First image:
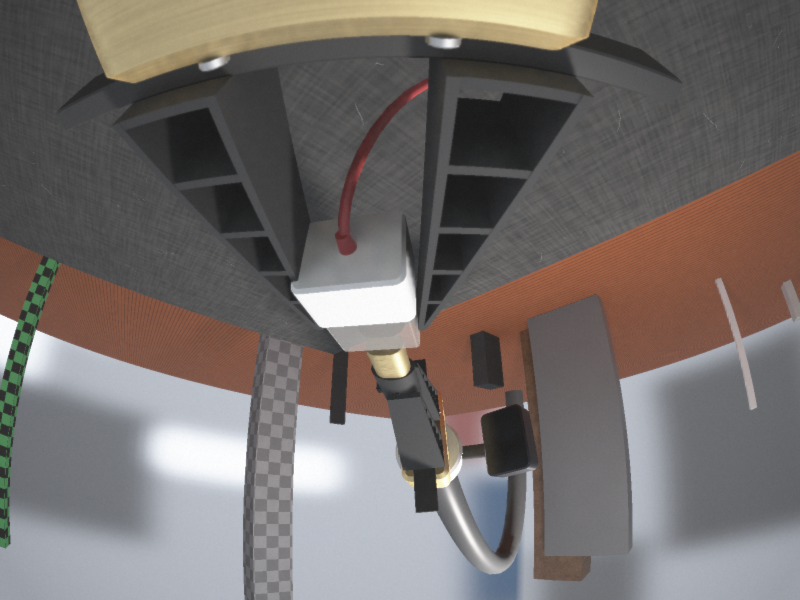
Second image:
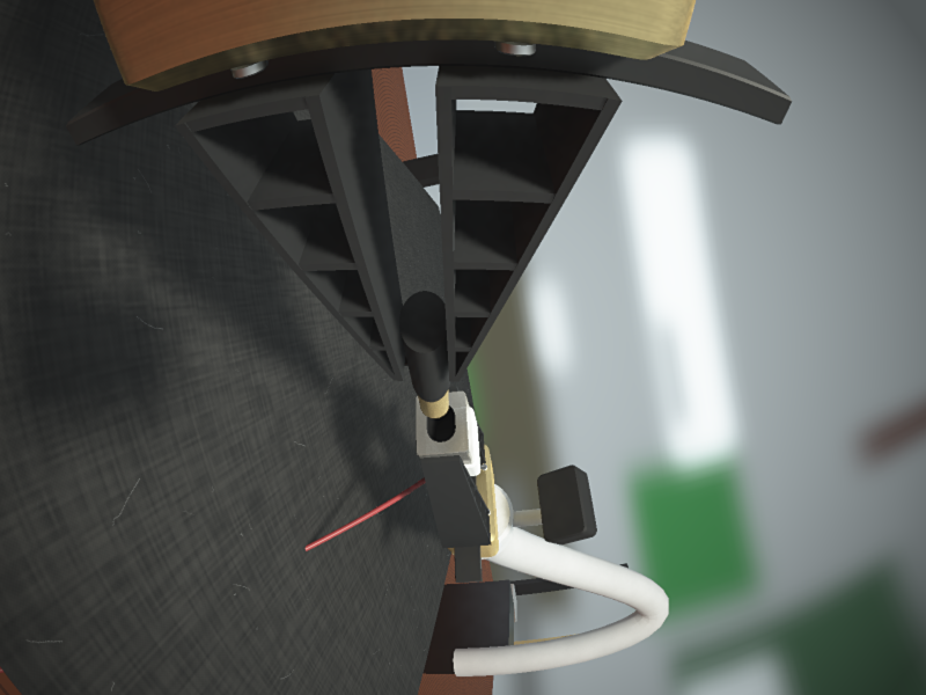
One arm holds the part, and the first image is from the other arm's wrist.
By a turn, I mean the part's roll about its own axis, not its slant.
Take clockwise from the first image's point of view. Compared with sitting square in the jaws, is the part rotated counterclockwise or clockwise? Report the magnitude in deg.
Clockwise, 4°
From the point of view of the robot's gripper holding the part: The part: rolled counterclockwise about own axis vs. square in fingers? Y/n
Yes
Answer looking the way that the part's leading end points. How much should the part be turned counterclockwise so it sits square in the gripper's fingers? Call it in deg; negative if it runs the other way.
-4
